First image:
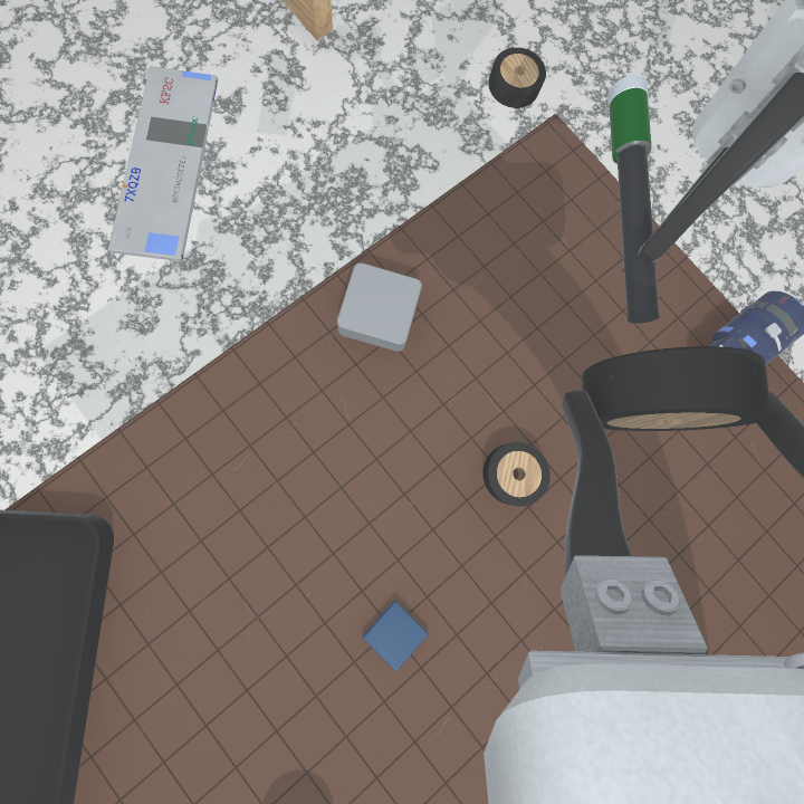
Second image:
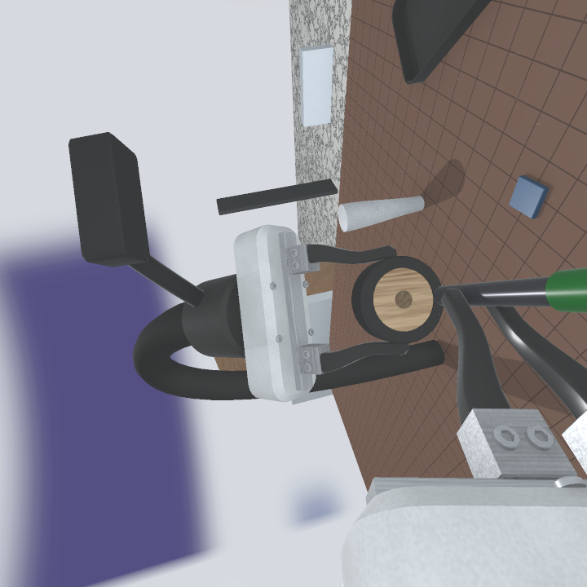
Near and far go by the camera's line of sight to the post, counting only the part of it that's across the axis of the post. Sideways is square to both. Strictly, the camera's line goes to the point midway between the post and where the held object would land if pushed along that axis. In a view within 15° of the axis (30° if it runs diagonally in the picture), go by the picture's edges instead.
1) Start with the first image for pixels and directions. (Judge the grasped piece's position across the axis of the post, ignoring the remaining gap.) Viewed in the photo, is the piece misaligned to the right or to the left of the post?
Right
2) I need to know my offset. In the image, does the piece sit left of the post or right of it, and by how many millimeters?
Right of it, 5 mm
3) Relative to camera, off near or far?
Near
